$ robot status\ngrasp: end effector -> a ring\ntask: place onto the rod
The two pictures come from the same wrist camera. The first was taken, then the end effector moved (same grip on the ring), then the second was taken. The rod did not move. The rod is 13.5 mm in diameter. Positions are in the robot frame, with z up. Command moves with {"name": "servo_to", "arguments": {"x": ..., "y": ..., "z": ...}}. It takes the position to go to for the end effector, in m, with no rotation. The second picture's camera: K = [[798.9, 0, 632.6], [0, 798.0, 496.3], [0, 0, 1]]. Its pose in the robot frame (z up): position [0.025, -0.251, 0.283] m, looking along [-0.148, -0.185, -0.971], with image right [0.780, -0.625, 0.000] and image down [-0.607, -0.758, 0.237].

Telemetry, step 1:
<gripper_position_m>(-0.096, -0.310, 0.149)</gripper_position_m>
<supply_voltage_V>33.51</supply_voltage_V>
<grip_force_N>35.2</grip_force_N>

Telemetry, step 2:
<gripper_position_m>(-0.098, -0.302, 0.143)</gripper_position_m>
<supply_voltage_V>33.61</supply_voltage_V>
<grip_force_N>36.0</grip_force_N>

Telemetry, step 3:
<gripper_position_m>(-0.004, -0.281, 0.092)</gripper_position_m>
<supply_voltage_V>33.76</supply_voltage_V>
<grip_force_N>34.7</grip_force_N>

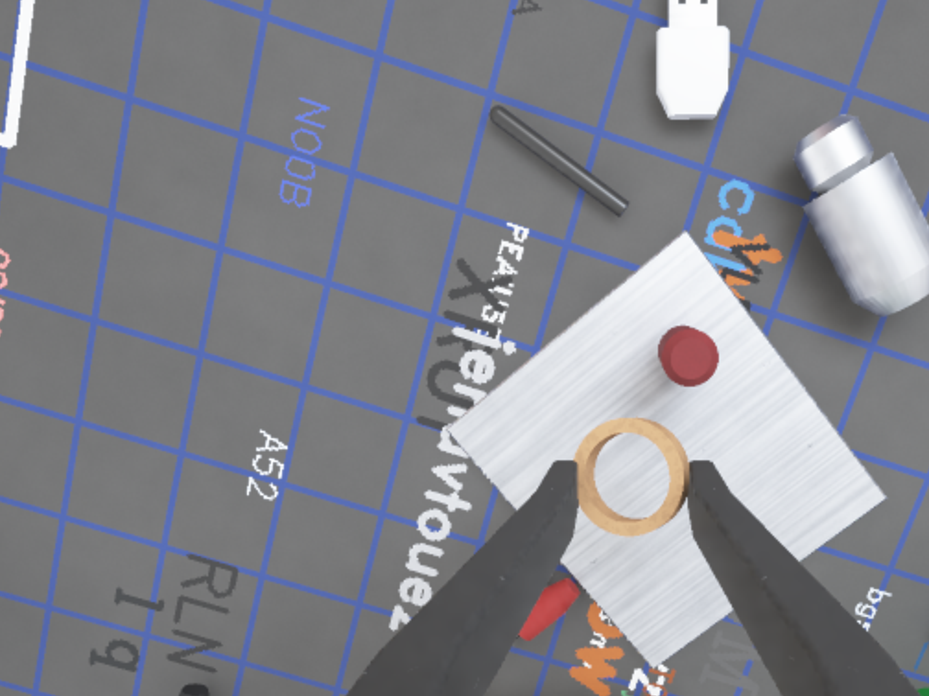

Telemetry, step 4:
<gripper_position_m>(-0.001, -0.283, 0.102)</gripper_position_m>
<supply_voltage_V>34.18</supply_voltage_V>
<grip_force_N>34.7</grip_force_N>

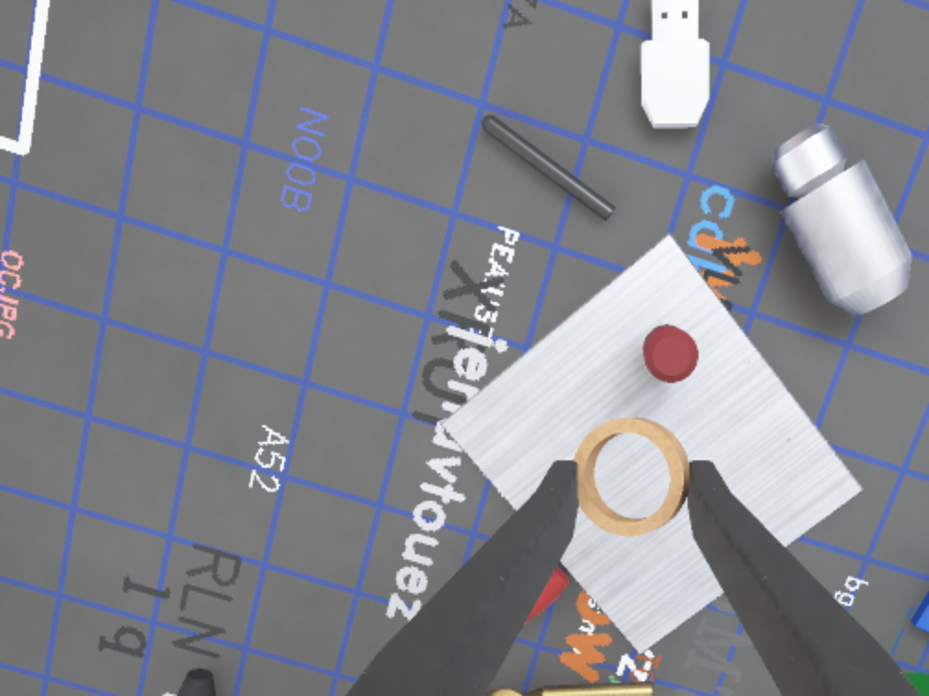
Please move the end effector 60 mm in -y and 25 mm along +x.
{"name": "servo_to", "arguments": {"x": 0.024, "y": -0.343, "z": 0.102}}

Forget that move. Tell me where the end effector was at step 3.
(-0.004, -0.281, 0.092)

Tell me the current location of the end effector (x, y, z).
(-0.001, -0.283, 0.102)
